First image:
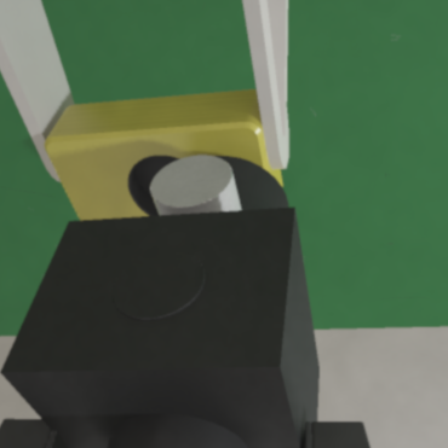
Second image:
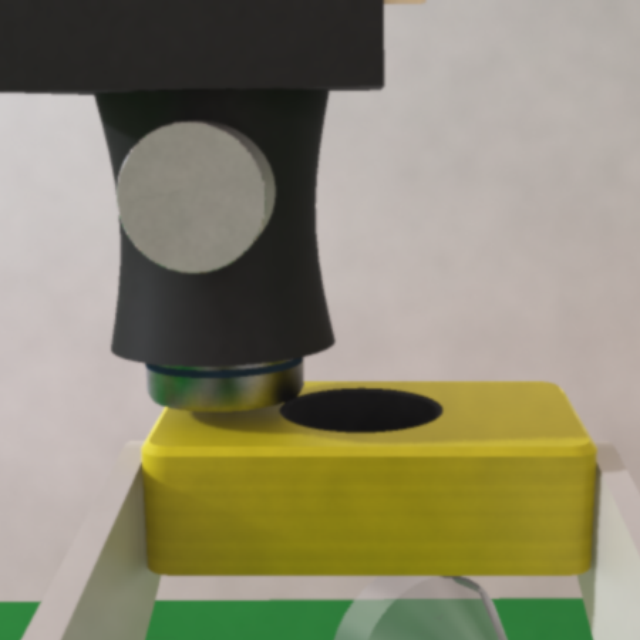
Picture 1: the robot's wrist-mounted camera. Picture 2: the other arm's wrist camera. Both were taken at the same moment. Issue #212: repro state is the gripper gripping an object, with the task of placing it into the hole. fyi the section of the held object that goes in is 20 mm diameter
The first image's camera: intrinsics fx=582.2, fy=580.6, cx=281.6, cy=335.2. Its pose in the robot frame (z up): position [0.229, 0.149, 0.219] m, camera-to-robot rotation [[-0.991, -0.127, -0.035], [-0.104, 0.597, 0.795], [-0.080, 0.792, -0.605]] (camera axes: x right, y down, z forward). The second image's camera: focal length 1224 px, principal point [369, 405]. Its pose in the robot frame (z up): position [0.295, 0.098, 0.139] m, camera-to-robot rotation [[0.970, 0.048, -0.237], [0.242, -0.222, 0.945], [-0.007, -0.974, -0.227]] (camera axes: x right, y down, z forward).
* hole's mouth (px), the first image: [169, 191]
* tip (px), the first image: [233, 189]
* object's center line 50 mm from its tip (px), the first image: [200, 352]
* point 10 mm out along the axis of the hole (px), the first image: [160, 216]
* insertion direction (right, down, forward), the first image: [0.09, -0.76, 0.64]
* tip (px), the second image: [226, 393]
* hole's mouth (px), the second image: [361, 409]
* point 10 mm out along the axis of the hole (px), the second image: [361, 333]
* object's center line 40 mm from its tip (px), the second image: [211, 70]
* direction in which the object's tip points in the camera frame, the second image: [0.02, 0.97, 0.24]
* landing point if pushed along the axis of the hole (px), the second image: [227, 411]
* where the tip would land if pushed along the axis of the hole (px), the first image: [234, 183]
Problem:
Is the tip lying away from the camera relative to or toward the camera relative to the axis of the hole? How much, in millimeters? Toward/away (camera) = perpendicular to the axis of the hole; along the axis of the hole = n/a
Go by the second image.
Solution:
0 mm
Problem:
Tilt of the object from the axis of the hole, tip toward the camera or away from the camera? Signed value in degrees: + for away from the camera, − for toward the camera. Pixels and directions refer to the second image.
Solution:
-2
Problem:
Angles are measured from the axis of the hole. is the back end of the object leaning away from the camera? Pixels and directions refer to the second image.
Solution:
yes
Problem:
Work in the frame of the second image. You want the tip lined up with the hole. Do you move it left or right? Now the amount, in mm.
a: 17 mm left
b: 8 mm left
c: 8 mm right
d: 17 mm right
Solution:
d
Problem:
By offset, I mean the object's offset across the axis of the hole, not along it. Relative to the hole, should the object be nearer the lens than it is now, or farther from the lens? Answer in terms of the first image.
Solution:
Farther
